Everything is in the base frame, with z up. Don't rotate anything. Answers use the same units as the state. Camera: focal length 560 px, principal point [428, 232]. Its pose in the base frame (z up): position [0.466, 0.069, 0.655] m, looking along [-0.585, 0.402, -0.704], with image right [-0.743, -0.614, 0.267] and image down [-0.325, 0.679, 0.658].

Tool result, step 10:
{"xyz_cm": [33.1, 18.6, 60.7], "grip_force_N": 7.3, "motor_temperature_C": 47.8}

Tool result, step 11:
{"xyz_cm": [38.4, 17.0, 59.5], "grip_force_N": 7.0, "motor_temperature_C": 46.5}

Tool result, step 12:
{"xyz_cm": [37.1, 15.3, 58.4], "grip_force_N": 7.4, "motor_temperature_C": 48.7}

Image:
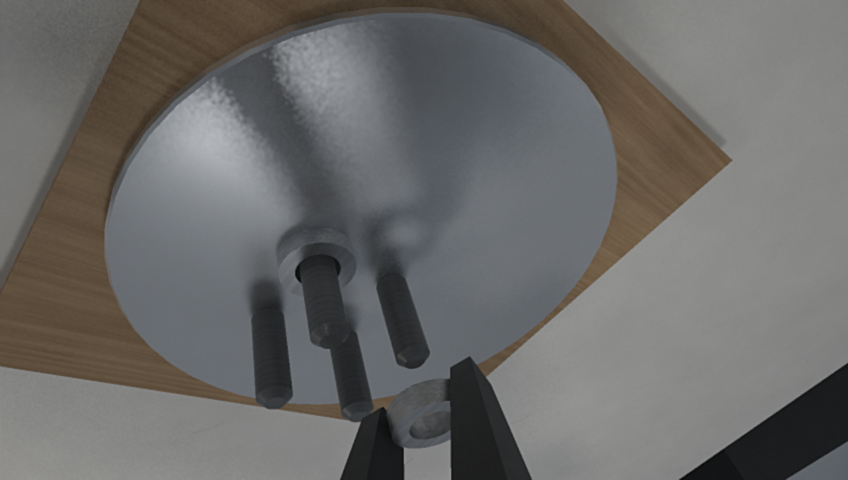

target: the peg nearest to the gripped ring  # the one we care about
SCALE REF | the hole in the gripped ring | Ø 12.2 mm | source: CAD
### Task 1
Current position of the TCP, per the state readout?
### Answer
[37.1, 15.3, 58.4]
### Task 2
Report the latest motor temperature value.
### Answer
48.7 C
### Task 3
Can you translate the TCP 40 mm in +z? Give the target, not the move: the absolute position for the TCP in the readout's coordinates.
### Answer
[37.1, 15.3, 62.4]
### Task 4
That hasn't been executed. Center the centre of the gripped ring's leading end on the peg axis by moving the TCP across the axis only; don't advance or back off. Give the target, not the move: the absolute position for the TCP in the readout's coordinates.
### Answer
[37.0, 15.3, 58.4]
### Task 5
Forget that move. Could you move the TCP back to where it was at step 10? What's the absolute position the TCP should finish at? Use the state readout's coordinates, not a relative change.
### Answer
[33.1, 18.6, 60.7]
